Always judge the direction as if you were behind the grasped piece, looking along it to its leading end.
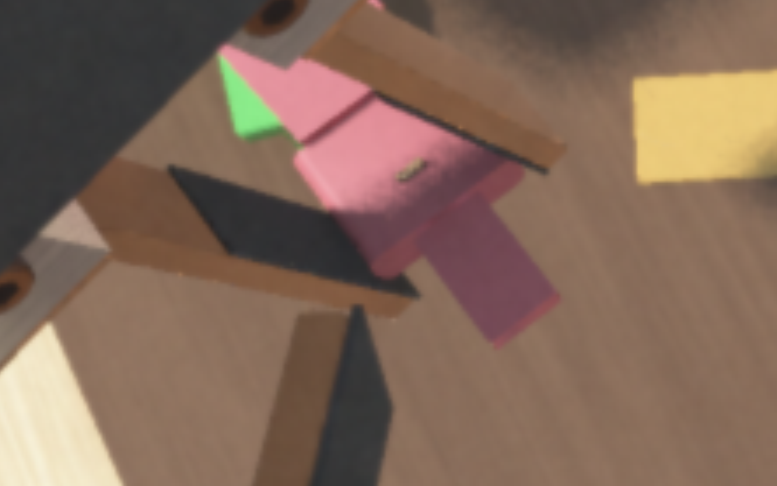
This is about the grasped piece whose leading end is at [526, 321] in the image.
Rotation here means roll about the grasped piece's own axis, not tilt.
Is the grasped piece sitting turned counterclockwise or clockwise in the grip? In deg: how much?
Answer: Counterclockwise, 15°
